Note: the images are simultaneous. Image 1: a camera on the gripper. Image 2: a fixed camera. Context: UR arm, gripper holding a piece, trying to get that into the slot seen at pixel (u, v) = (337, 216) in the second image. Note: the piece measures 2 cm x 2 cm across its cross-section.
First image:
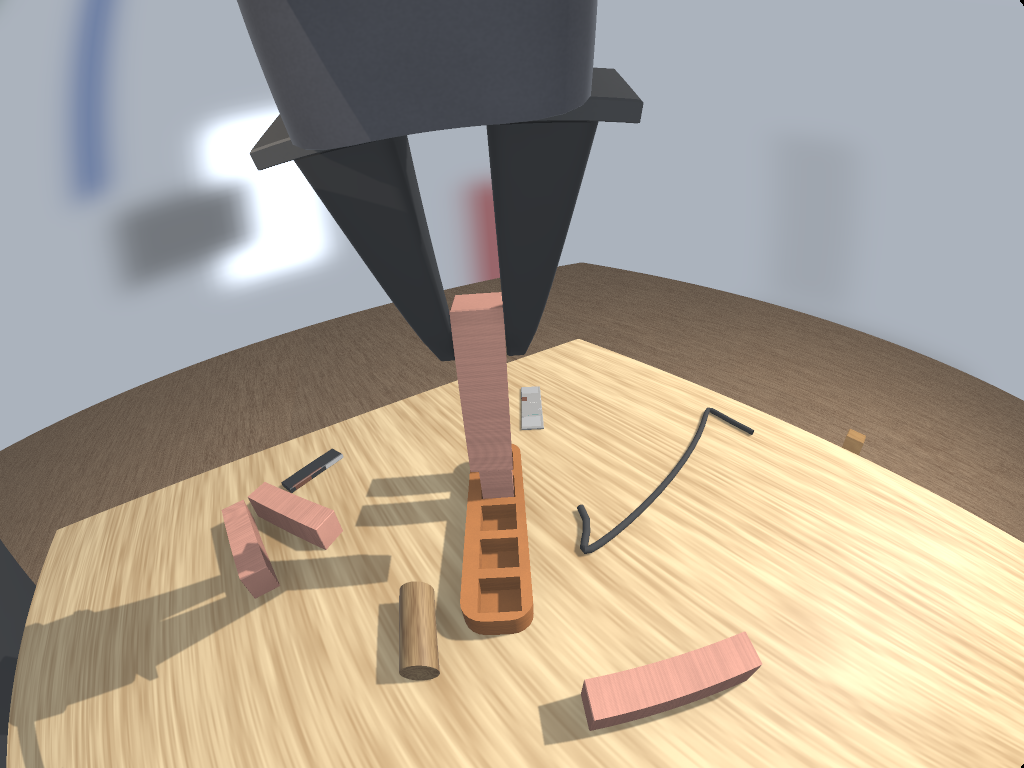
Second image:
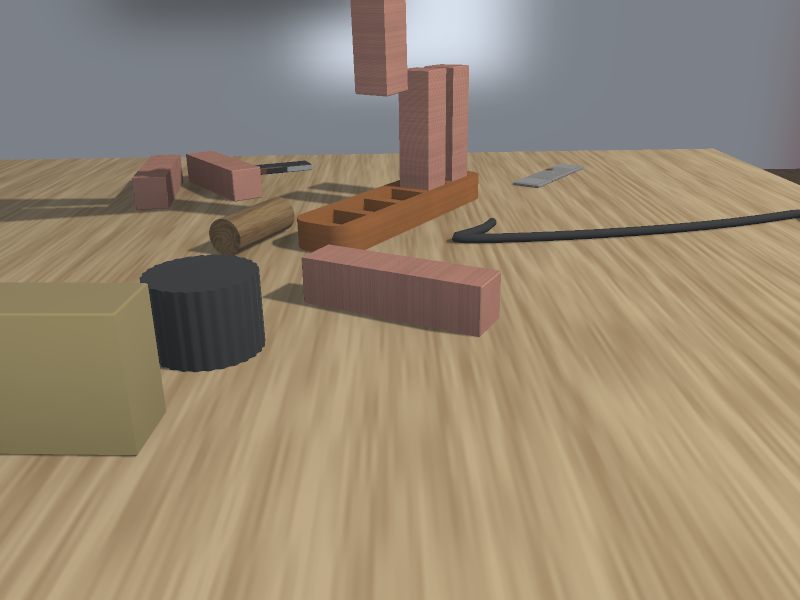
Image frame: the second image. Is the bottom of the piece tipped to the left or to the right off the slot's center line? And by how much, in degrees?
Right, 1°

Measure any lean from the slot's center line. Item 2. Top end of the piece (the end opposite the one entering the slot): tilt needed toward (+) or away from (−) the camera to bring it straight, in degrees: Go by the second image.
-3°

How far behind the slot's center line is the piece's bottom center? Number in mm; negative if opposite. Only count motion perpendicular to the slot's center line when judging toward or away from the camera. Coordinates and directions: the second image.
32.2

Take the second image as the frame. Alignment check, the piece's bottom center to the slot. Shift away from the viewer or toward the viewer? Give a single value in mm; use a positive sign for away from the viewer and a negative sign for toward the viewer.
-32.2

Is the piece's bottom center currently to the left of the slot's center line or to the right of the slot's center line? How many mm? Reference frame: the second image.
Right, 25.2 mm

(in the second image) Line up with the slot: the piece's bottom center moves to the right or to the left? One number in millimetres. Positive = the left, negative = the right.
25.2
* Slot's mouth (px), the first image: (499, 594)
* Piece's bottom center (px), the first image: (491, 458)
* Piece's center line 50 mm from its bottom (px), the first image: (483, 367)
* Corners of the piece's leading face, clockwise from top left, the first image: (473, 446), (510, 444), (512, 470), (471, 472)
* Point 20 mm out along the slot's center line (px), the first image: (495, 572)
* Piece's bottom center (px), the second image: (381, 92)
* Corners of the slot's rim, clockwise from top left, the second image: (307, 218), (333, 209), (367, 214), (341, 224)
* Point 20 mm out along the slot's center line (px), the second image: (335, 178)
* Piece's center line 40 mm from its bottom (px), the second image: (378, 11)
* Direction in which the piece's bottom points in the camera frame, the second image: [0.03, 0.91, 0.42]
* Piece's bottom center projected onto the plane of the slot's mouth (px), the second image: (384, 200)
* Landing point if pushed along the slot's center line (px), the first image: (501, 536)

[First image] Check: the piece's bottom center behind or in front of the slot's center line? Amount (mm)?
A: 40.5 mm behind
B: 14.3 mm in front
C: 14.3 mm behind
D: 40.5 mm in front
A

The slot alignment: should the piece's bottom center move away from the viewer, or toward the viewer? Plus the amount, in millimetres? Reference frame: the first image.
Toward, 40.5 mm
